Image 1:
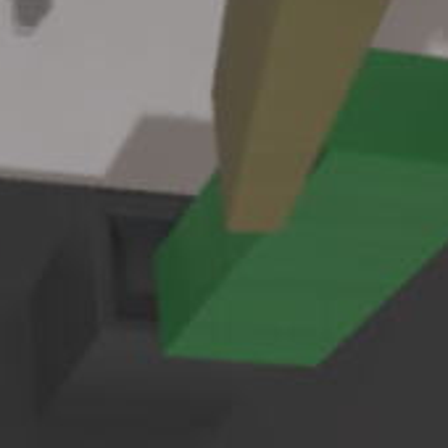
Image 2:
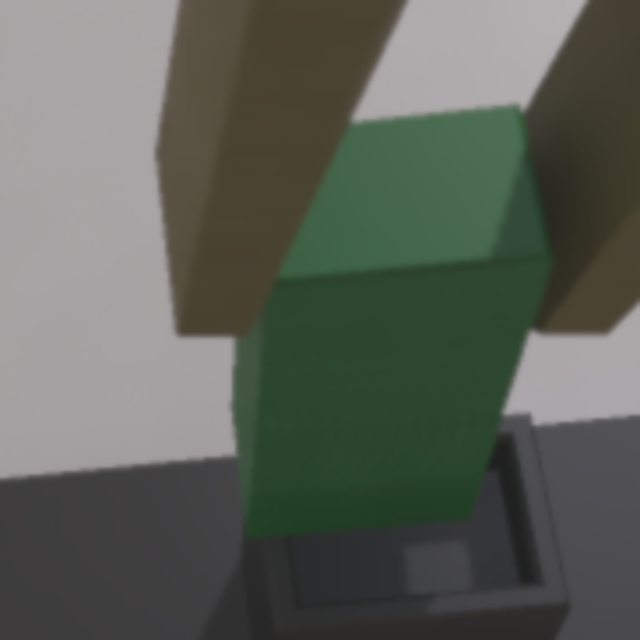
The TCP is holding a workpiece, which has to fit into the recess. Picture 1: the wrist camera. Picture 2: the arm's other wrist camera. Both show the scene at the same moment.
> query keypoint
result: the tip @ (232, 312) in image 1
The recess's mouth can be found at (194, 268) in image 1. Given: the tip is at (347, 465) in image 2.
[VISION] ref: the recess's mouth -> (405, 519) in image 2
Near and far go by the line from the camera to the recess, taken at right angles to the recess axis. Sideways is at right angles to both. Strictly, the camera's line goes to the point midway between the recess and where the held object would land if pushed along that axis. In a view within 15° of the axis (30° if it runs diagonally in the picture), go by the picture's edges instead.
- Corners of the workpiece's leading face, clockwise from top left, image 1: (156, 262), (297, 274), (309, 364), (164, 353)
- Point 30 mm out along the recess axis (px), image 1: (305, 124)
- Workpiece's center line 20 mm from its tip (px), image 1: (308, 226)
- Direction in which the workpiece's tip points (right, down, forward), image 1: [-0.24, 0.42, 0.88]
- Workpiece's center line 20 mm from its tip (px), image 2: (367, 351)
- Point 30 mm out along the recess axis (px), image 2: (449, 345)
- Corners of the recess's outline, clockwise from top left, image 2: (280, 460), (507, 438), (536, 581), (301, 602)
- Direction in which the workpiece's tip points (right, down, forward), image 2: [0.14, 0.42, 0.90]
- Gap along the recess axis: 0.2 mm
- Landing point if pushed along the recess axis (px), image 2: (346, 466)
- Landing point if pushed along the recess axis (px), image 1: (232, 313)

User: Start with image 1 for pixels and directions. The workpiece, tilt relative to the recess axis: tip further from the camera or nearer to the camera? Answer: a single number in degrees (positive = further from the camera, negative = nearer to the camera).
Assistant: 0

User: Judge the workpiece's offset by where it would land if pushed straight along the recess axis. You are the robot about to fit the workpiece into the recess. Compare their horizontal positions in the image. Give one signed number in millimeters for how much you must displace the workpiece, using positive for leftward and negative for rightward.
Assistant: +6.5 mm

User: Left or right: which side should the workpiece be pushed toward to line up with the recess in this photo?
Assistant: left

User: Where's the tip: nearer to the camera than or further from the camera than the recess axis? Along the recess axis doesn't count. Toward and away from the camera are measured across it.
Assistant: Nearer

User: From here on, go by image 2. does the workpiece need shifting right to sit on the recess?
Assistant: yes

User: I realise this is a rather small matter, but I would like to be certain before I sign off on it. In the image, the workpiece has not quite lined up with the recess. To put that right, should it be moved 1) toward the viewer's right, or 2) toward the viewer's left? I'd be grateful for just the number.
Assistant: 1

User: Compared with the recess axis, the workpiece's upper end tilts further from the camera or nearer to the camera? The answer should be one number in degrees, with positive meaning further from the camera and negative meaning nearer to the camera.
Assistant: 0

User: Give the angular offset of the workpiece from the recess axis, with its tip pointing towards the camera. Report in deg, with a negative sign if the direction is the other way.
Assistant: 0
